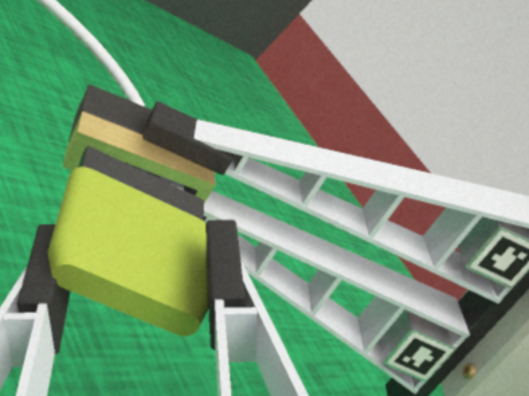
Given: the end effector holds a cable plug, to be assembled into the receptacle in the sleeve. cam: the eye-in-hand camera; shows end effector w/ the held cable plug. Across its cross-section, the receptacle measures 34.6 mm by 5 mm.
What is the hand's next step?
Swing the cable plug's tail end 2° right and 3° to the near side, pivoting on its leading end. Roll it 4° counterclockwise, as seen from its tail end. Shift the cable plug 0.0011 m left and 0.0089 m to the far side. Then guide it straight in.
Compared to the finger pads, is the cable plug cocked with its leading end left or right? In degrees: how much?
Right, 2°
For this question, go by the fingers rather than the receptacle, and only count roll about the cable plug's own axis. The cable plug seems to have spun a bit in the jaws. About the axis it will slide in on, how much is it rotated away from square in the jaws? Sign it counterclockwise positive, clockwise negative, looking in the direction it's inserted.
-31°
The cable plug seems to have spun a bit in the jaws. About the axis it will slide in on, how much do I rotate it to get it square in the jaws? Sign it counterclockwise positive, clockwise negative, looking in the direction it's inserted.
31°
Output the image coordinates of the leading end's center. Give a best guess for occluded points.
(143, 178)
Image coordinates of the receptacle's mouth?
(139, 175)
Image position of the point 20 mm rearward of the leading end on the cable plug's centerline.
(137, 226)
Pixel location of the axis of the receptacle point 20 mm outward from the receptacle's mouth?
(136, 216)
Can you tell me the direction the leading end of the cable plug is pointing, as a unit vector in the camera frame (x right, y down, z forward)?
[0.04, -0.56, 0.82]
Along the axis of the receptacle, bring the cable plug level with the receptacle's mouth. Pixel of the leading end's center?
(145, 149)
